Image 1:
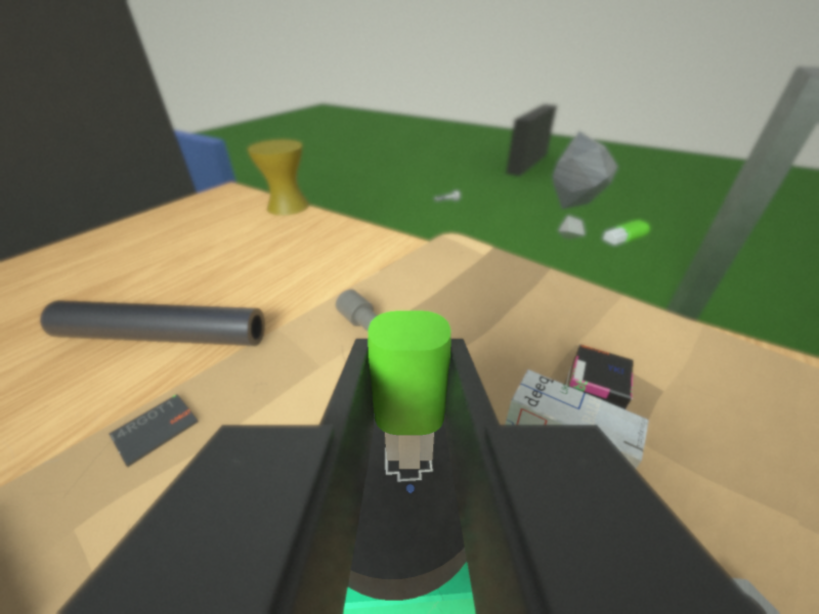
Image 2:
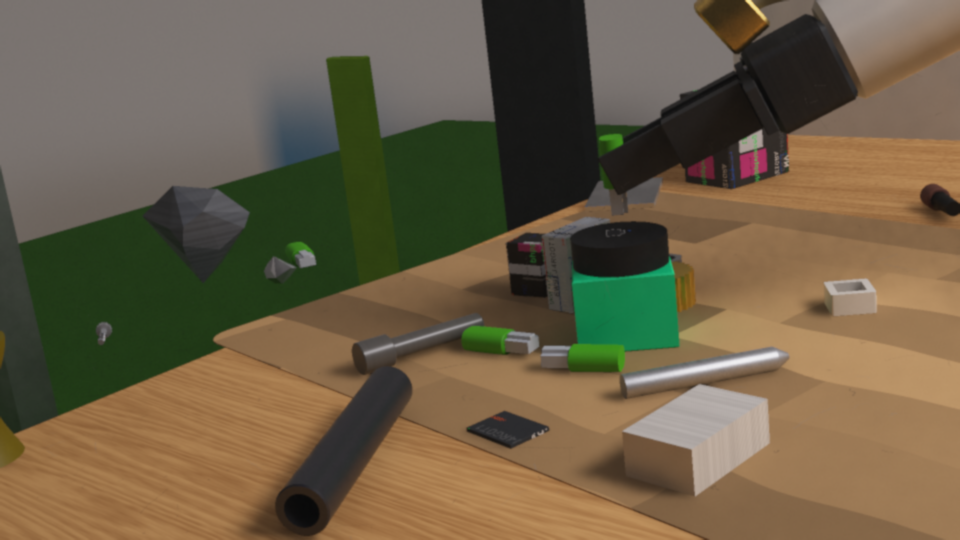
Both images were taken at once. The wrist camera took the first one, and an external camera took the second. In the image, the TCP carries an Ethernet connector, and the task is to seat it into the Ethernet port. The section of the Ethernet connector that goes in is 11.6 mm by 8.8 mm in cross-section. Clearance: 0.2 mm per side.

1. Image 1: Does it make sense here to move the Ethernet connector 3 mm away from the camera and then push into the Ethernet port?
No. Turn the Ethernet connector 4° counterclockwise, as seen from its back end. Then make that move, and push it straight in.
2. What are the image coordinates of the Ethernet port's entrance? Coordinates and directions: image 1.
(408, 459)
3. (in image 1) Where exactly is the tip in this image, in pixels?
(409, 449)
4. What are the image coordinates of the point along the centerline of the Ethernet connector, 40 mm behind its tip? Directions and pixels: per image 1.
(409, 335)
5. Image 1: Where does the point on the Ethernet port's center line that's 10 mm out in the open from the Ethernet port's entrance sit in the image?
(408, 439)
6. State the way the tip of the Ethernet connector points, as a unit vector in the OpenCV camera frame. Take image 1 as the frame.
[0.00, 0.80, 0.60]
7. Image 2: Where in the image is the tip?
(618, 212)
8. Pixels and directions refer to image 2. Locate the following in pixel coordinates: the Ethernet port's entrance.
(613, 232)
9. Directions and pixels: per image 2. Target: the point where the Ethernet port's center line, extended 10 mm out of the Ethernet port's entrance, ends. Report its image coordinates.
(612, 215)
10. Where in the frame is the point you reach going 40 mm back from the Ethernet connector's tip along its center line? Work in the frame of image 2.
(610, 140)
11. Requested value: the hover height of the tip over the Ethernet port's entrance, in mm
11 mm
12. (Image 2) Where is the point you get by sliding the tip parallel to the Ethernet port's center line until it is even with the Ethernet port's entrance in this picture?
(619, 232)
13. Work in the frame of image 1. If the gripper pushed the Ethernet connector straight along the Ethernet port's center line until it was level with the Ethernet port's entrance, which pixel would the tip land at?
(409, 470)
